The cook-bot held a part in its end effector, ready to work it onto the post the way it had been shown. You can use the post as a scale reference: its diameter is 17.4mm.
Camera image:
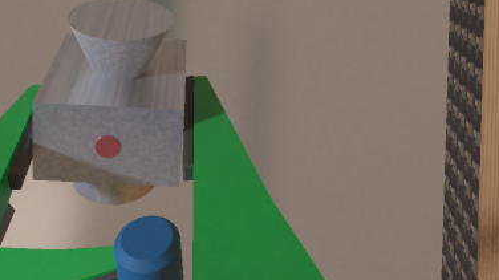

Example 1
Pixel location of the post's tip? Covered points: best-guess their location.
(146, 237)
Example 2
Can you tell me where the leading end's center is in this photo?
(114, 175)
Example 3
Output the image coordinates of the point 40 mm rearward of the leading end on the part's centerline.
(120, 31)
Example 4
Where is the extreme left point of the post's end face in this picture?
(121, 242)
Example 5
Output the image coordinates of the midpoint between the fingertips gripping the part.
(119, 85)
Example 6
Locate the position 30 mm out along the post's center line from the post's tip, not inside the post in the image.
(136, 143)
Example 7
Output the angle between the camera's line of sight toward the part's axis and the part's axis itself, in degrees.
52 deg
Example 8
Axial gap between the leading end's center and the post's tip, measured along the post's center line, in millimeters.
17.3 mm
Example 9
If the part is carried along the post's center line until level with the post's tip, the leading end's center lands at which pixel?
(121, 226)
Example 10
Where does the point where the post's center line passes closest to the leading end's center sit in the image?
(141, 184)
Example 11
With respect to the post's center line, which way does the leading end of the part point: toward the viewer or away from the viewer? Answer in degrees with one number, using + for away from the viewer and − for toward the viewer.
-4
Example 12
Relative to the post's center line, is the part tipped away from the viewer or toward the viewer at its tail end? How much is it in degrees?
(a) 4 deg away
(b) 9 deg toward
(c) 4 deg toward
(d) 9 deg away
a
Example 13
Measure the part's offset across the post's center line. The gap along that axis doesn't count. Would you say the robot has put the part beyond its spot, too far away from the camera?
Yes
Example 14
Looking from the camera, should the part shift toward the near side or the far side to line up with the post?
Near side
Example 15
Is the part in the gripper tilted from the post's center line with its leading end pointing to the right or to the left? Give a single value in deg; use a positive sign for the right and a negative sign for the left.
-8
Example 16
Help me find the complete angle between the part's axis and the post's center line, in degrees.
9 deg
